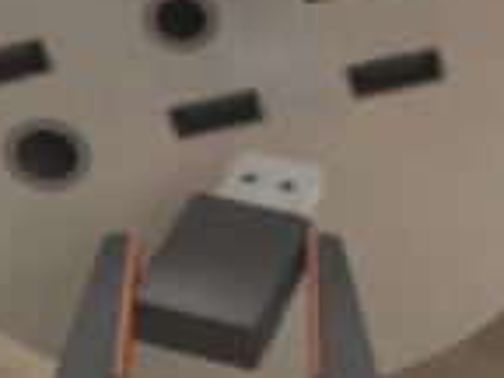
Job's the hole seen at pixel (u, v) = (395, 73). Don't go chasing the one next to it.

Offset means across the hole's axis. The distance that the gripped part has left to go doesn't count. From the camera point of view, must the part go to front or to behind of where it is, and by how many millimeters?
To front, 8.8 mm
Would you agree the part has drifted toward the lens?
No
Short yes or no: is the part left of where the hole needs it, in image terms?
Yes
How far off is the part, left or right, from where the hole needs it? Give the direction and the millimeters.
16.7 mm left
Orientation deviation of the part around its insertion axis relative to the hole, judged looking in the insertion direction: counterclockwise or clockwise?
clockwise
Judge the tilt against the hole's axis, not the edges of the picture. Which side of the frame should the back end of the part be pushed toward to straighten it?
Right
